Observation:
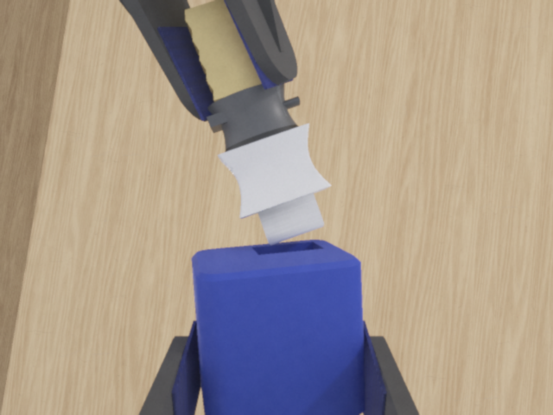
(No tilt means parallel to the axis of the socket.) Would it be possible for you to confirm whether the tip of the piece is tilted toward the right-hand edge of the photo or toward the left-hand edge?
It is tilted toward the right-hand edge.
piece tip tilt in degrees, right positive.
17
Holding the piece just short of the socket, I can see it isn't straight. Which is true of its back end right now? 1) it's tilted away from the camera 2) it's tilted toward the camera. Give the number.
1
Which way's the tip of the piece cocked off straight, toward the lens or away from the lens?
Toward
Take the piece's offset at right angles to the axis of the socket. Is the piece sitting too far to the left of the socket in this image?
No
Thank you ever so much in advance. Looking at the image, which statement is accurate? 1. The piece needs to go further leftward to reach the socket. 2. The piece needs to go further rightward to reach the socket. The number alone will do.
1
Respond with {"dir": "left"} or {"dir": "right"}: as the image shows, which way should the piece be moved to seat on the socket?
{"dir": "left"}
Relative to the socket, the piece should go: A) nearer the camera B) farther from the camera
A
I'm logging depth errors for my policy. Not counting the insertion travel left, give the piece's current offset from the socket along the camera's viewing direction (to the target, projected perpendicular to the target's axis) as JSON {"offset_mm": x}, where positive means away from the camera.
{"offset_mm": 3.0}
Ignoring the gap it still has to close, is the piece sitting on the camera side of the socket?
No
